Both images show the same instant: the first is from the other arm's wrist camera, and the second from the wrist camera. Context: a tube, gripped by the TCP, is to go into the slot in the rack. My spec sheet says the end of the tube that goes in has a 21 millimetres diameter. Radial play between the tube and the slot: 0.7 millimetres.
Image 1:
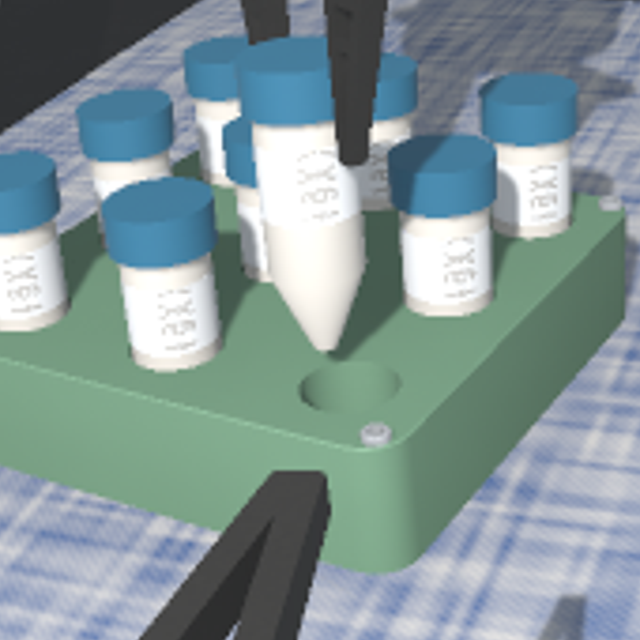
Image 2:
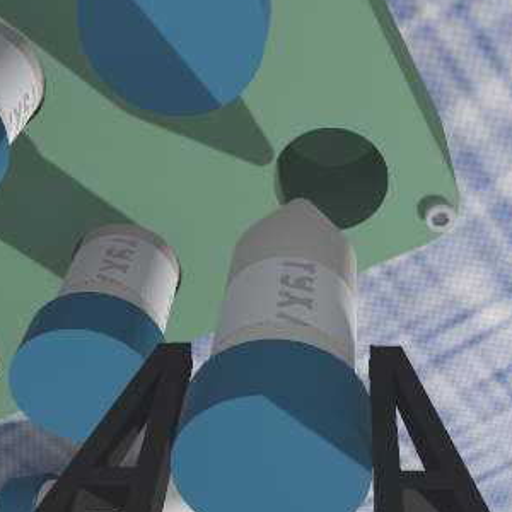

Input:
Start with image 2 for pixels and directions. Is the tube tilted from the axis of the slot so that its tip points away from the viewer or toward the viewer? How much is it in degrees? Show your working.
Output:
If it were straight, the tube would be seen about 29° from end-on
It's seen about 30° from end-on
Its rear end leans 30 - 29 = 1° away from the viewer, so its tip points toward the viewer
=> 1° toward
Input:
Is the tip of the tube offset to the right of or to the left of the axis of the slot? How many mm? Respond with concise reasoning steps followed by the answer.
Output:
Tip at (301, 210), slot at (330, 180)
Gap along the axis ≈ 8.5 mm
Pushed straight in, it lands at (302, 188)
Its miss has a component of 27.7 px to the left
Scale that way ≈ 5.17 px/mm
Offset = 27.7 / 5.17 = 5.4 mm
=> 5.4 mm left
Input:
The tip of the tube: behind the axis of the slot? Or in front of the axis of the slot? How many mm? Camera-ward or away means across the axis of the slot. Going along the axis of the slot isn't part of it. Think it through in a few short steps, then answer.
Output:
Image 2: tip at (301, 210), slot at (330, 180)
Image 1: tip at (325, 345), slot at (349, 386)
Let g be the gap along the axis, d the offset away from image 2's camera, and s the offset to the right in image 2
s ≈ -5.3 mm
In image 2 it looks 5.6 mm out along the axis: 0.46 g + 0.89 d + 0.03 s = 5.6
In image 1 it looks 9.3 mm out along the axis: 0.87 g - 0.23 d - 0.44 s = 9.3
Solving: g = 8.6 mm, d = 2.1 mm
=> 2.1 mm behind
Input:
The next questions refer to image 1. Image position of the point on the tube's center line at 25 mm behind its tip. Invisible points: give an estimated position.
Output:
(314, 239)
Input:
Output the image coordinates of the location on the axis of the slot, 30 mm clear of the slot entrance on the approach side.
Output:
(338, 261)
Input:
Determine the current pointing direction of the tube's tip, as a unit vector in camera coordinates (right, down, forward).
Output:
[-0.01, 0.89, 0.45]
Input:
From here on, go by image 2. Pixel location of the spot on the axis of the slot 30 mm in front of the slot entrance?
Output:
(329, 265)
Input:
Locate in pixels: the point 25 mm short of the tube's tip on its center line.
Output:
(292, 286)
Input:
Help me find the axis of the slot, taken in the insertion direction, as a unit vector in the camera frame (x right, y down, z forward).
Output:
[0.00, -0.52, 0.85]
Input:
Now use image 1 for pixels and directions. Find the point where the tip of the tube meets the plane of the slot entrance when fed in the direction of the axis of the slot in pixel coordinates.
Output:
(329, 379)
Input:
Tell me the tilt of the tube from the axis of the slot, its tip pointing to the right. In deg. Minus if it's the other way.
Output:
1
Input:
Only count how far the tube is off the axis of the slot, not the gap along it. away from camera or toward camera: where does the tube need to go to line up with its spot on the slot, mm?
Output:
toward camera, 3.8 mm
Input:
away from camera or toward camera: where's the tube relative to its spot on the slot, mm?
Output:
away from camera, 3.8 mm
